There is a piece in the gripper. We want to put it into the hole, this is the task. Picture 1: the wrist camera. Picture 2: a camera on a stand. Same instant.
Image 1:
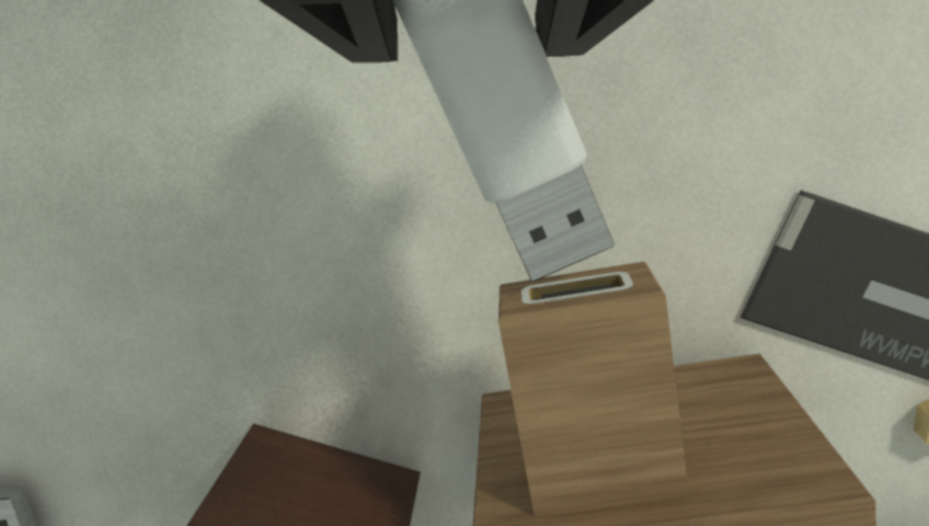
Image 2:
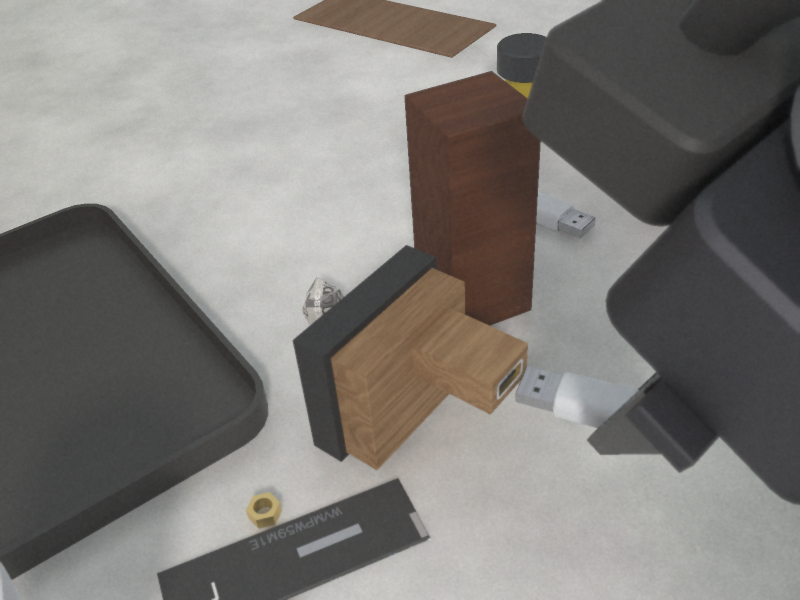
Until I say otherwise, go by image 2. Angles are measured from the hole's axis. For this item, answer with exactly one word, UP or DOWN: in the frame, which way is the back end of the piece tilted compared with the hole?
UP
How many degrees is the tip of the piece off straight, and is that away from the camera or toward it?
9°, toward the camera
